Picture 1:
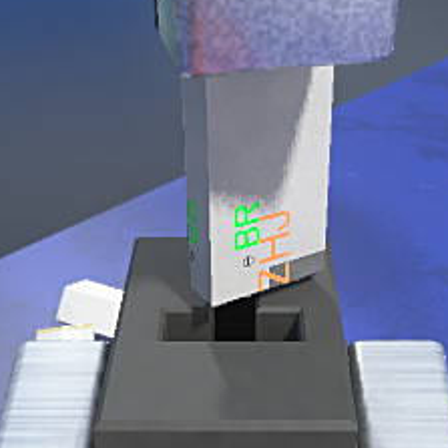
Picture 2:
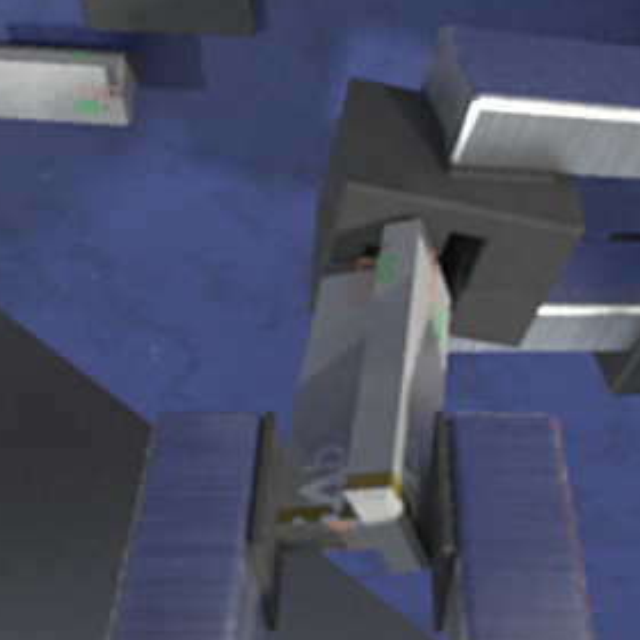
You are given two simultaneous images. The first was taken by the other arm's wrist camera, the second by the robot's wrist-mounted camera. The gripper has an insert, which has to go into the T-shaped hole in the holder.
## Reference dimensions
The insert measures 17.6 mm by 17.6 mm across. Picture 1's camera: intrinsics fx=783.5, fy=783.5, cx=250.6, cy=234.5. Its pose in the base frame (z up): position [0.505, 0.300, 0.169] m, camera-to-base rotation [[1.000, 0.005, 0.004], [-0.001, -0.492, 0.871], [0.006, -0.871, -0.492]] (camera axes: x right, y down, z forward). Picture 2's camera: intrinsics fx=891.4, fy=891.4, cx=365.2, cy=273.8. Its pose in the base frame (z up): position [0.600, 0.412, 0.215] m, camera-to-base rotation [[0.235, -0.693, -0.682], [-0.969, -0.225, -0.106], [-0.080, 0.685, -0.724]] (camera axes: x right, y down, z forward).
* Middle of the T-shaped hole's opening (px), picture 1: [232, 295]
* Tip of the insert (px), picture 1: [236, 265]
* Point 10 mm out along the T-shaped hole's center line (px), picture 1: [231, 234]
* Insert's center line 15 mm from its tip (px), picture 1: [235, 167]
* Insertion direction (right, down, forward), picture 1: [0.00, 0.83, 0.55]
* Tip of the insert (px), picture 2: [383, 265]
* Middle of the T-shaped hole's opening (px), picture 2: [416, 269]
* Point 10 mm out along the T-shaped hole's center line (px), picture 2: [417, 314]
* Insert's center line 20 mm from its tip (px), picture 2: [369, 359]
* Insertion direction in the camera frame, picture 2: [0.01, -0.70, 0.71]
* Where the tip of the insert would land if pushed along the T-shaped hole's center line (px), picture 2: [383, 261]
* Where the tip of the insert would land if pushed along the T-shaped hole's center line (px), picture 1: [236, 271]
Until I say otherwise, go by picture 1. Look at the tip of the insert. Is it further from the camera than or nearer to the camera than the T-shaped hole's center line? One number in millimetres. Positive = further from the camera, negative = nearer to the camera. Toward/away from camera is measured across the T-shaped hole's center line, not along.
5.6
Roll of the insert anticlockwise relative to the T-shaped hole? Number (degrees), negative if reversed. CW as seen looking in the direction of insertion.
32
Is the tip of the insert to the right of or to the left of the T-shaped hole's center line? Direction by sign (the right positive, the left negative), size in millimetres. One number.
0.6
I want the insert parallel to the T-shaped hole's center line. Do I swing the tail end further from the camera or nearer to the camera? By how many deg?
6 deg nearer
